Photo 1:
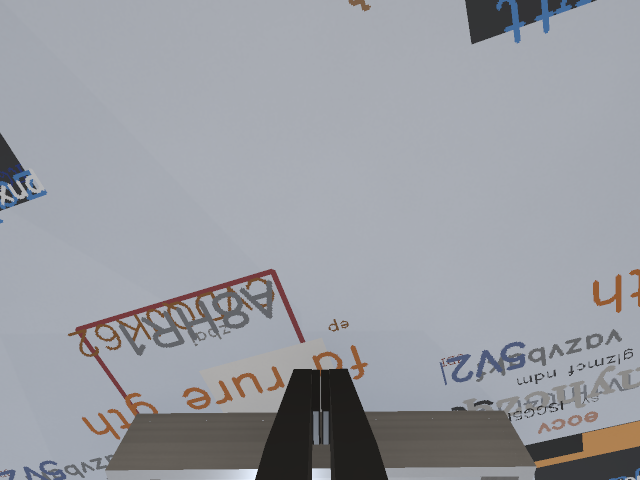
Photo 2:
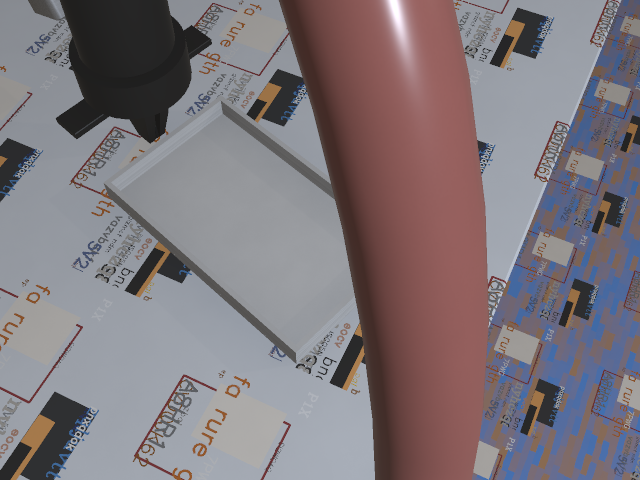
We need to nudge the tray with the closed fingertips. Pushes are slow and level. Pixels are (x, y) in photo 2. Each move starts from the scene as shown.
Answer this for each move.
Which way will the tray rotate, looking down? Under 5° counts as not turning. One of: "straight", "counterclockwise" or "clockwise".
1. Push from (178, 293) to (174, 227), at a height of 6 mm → clockwise
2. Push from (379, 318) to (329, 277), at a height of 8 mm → straight
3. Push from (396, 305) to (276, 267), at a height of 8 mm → clockwise
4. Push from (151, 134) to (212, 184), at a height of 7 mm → straight
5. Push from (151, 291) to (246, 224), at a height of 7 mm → straight
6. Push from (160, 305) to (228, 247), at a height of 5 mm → straight
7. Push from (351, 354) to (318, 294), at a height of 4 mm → straight
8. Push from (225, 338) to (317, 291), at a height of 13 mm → counterclockwise
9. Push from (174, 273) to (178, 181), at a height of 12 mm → clockwise
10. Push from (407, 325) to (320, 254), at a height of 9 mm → straight
